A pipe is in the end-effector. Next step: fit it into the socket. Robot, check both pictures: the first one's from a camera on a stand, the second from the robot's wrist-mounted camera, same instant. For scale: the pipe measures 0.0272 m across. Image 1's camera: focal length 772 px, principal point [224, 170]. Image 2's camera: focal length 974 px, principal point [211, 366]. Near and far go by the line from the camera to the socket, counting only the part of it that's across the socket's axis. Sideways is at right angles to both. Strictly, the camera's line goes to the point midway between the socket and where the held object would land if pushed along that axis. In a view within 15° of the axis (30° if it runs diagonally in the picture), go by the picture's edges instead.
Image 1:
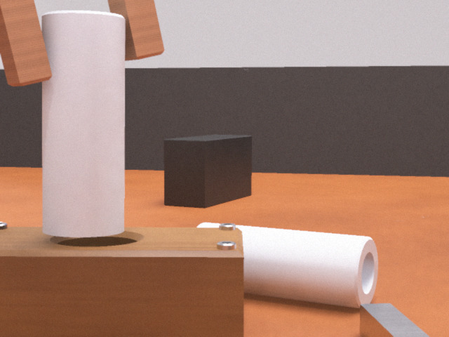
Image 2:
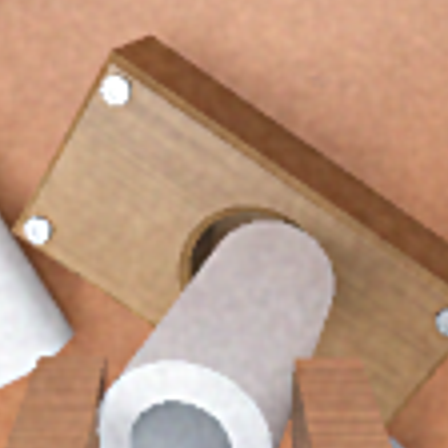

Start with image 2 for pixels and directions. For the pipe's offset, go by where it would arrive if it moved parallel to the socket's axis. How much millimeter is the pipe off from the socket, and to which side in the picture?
4.5 mm to the right
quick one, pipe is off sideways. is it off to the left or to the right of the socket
to the right
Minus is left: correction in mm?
-4.5 mm
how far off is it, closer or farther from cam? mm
closer, 2.2 mm
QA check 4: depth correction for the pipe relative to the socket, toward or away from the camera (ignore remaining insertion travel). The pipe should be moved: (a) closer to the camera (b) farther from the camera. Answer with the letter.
b
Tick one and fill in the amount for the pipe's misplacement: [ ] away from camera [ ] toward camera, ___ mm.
Toward camera, 2.2 mm
